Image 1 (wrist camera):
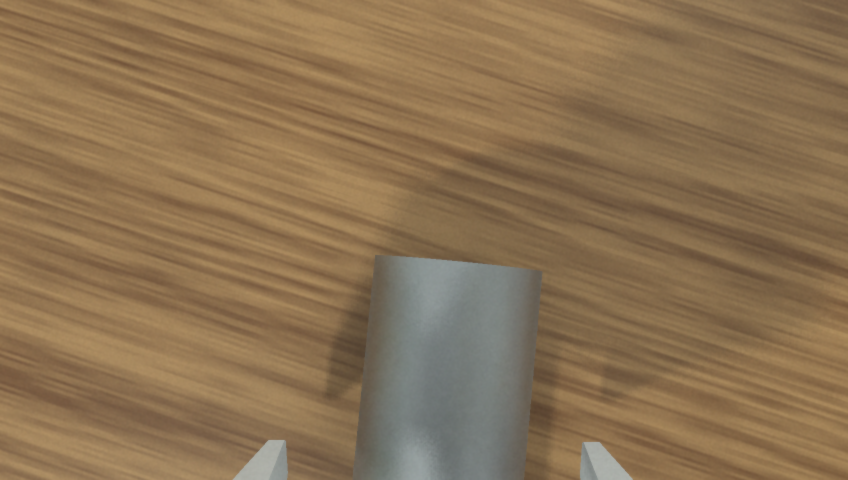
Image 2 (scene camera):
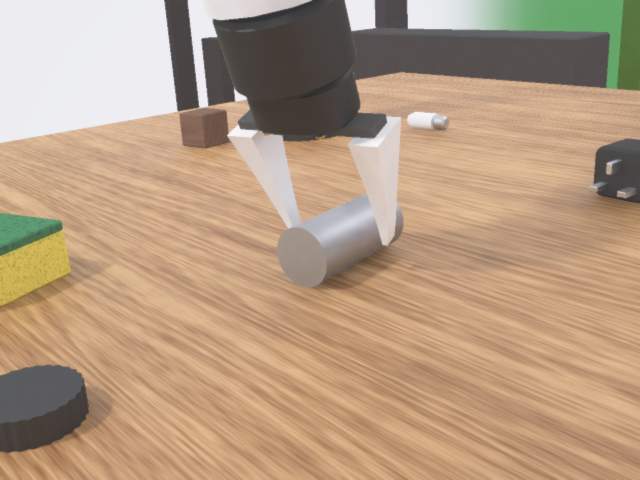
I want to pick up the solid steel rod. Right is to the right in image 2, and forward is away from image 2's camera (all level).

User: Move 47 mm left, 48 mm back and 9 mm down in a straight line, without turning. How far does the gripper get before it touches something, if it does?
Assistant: All the way
